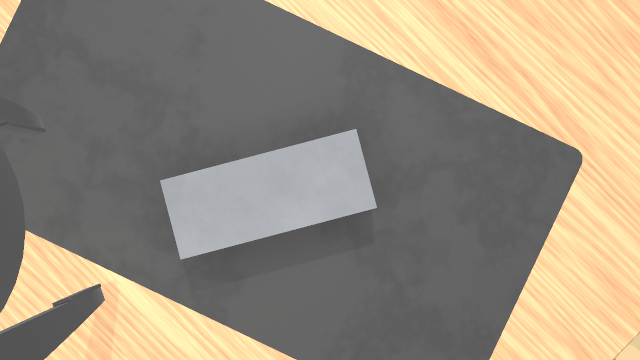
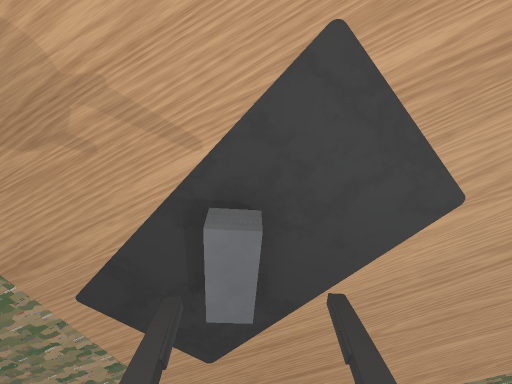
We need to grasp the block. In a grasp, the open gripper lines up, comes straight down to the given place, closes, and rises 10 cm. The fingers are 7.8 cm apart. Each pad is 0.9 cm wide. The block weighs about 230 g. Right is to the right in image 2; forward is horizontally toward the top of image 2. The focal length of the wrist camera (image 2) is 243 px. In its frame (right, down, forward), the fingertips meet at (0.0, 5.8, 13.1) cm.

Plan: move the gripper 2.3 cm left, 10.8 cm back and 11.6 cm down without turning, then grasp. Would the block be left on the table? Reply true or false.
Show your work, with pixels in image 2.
Open fingertips: (200, 277) and (267, 276)
Their height above the table: 0.9 cm
Way in: clear.
The fingers overlap it by 2.7 cm from their tips.
Width at the pads: 5.4 cm
Once gripped, the pads press on it head-on.
Weight: about 230 g
Center of mass: (232, 269), 2.1 cm horizontally from the middle of where it's gripped
The pads can hold that.
Answer: false

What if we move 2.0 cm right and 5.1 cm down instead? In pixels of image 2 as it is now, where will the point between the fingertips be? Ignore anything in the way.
(281, 239)

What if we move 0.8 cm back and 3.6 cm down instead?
(254, 262)
